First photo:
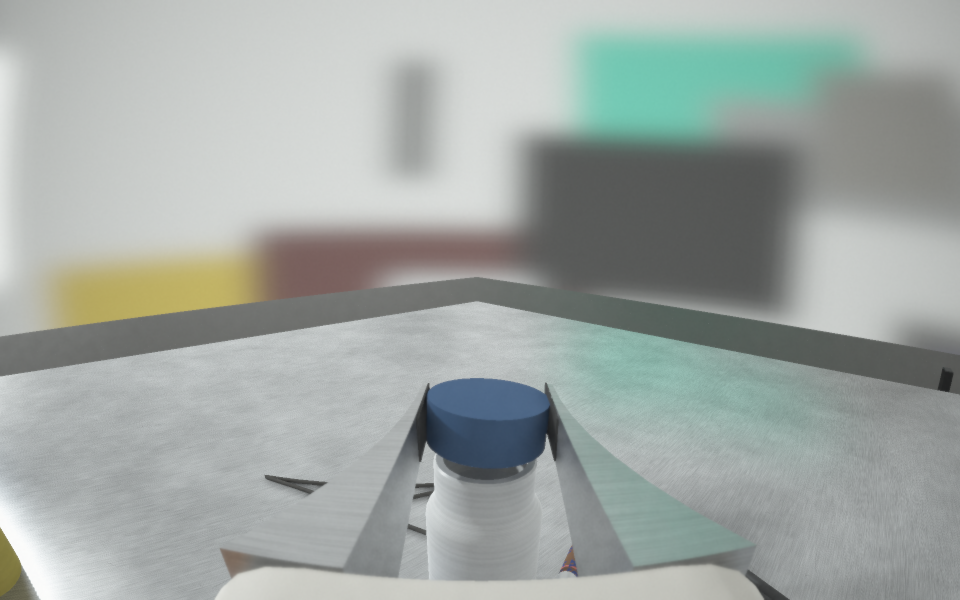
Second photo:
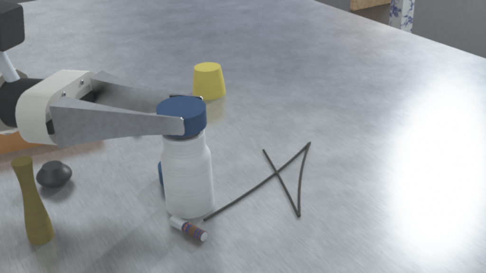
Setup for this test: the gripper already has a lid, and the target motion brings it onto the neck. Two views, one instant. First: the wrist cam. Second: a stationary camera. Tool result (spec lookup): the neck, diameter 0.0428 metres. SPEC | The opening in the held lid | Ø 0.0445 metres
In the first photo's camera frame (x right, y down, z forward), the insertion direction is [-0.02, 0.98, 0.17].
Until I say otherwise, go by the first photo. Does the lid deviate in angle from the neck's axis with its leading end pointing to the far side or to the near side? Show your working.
Leading end at x=485, y=440
10 mm back along its center line: x=487, y=418
If it were straight, that would be at x=486, y=418
The difference has a component of 0.4 px to the far side
At about 1.03 px/mm, that's 0.4 / 1.03 = 0.4 mm
Its back end leans asin(0.4 / 10) = 2° that way, so its leading end points to the near side
=> Near side
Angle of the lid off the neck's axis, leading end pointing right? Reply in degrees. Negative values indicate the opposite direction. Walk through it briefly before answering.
Leading end at x=485, y=440
10 mm back along its center line: x=487, y=418
If it were straight, that would be at x=486, y=418
The difference has a component of 1.1 px right
At about 2.51 px/mm, that's 1.1 / 2.51 = 0.4 mm
Its back end leans asin(0.4 / 10) = 2° that way, so its leading end points left
=> -2
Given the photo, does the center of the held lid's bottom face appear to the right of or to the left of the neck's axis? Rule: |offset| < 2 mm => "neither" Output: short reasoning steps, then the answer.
Leading end at x=485, y=440, neck at x=485, y=457
Gap along the axis ≈ 8.1 mm
Pushed straight on, it lands at x=485, y=457
Its miss has a component of 0.2 px left
Scale that way ≈ 2.43 px/mm
Offset = 0.2 / 2.43 = 0.1 mm
=> neither
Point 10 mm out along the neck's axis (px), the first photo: x=486, y=436
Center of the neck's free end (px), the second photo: x=183, y=131
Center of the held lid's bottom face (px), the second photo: x=182, y=124
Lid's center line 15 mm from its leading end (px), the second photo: x=181, y=111
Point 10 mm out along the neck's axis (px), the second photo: x=182, y=122
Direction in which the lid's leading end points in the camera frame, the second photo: [0.01, 0.86, 0.52]
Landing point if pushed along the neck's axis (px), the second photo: x=183, y=131
